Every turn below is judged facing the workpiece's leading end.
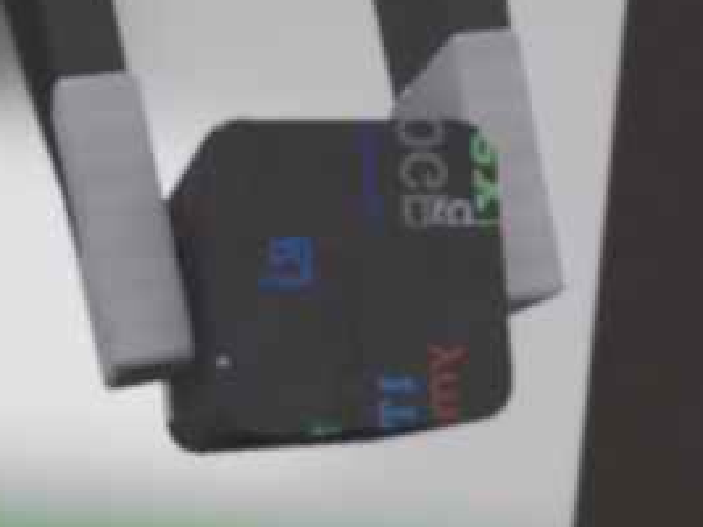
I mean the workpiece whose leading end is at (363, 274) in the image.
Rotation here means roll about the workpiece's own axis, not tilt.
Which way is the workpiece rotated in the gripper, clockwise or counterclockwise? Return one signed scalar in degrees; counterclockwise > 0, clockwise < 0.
-6.4
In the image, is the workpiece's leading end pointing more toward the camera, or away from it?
Toward
